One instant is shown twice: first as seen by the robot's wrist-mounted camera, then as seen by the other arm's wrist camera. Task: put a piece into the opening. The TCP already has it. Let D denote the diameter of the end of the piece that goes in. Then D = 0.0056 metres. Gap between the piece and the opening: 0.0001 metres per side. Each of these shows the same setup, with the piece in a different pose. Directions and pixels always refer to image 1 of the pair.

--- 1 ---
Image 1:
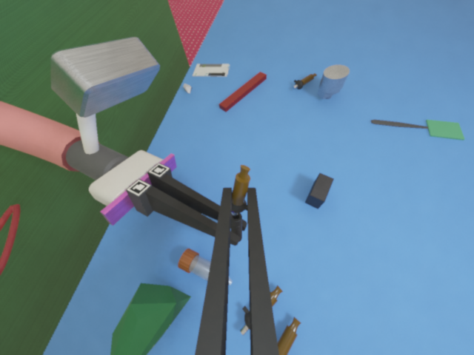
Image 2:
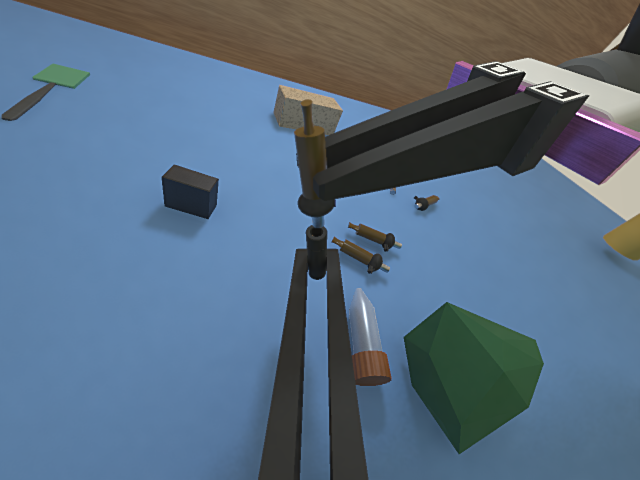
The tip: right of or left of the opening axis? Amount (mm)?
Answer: Left, 1.0 mm
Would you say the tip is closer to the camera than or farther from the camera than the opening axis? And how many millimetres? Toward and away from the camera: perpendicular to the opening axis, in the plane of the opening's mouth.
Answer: Closer, 0.6 mm
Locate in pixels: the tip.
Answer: (234, 213)

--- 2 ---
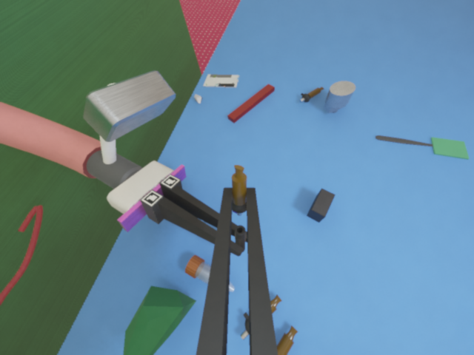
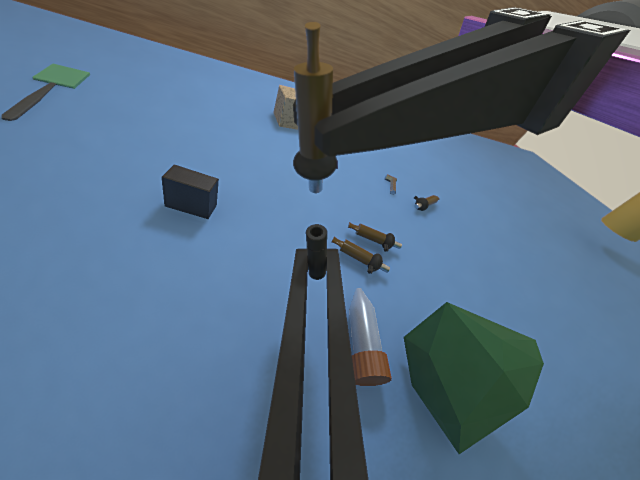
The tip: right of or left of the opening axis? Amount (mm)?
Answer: 0.0 mm
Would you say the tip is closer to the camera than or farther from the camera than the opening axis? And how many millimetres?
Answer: 0.0 mm
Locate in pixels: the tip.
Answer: (239, 213)

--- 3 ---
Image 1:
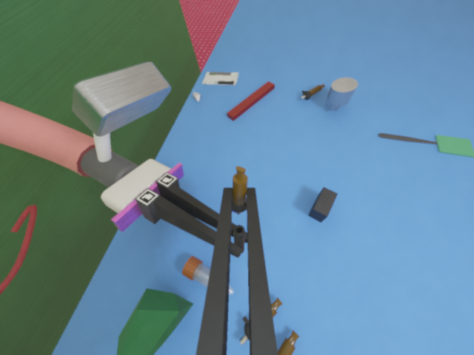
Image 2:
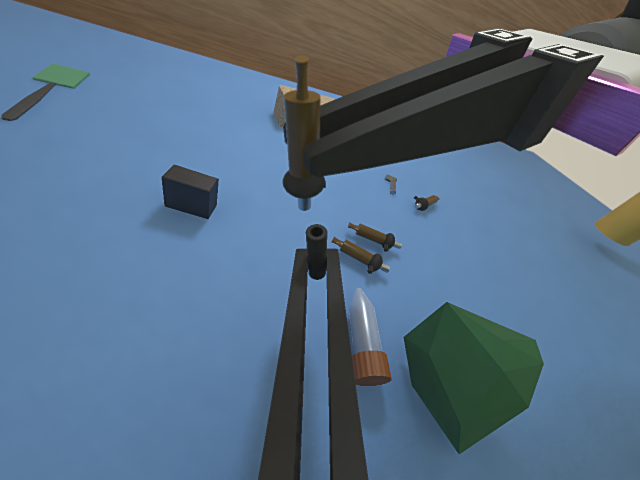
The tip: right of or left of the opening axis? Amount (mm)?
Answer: Left, 0.1 mm
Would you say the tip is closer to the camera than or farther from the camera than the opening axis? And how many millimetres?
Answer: Farther, 5.5 mm
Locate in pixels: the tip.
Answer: (238, 211)

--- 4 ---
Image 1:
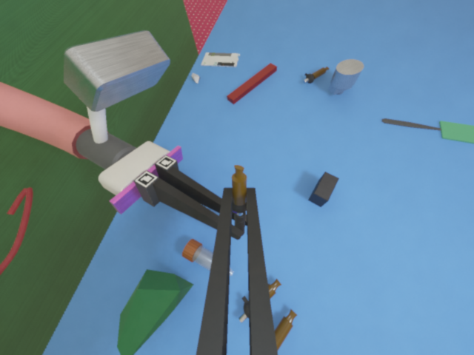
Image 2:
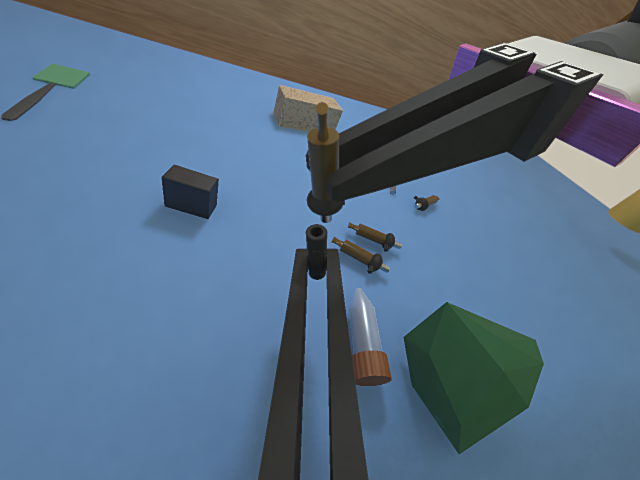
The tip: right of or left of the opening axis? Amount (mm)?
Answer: Left, 0.1 mm
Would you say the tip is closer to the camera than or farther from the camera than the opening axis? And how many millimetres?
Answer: Closer, 5.1 mm
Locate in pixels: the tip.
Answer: (239, 213)

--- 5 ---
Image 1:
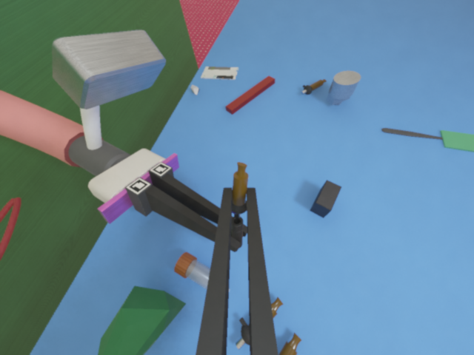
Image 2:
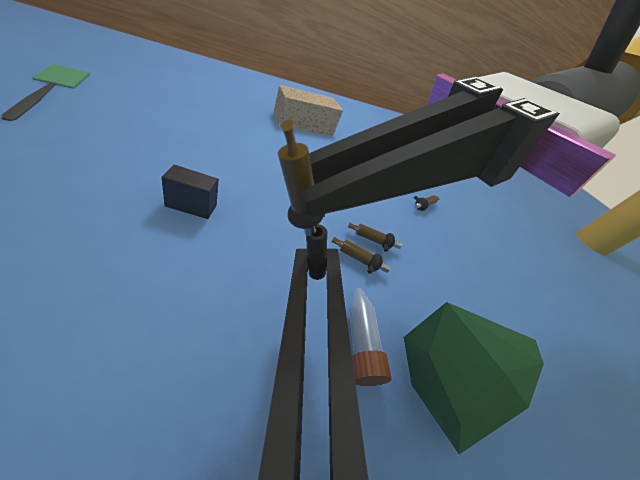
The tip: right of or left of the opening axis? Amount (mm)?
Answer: Right, 0.2 mm
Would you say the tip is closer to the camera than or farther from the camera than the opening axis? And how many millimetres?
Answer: Farther, 3.5 mm
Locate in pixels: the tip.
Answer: (237, 215)

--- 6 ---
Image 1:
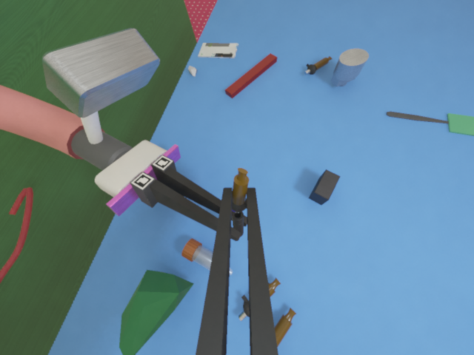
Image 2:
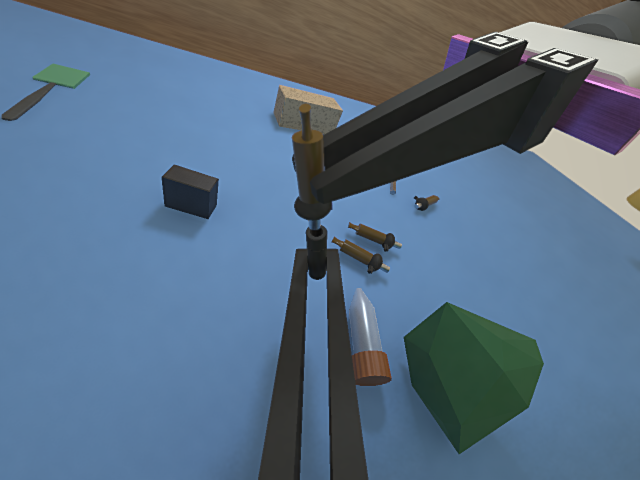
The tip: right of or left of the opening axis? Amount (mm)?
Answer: Left, 0.7 mm
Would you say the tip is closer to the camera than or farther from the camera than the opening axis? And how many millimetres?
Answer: Farther, 1.3 mm
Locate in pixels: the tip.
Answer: (236, 210)
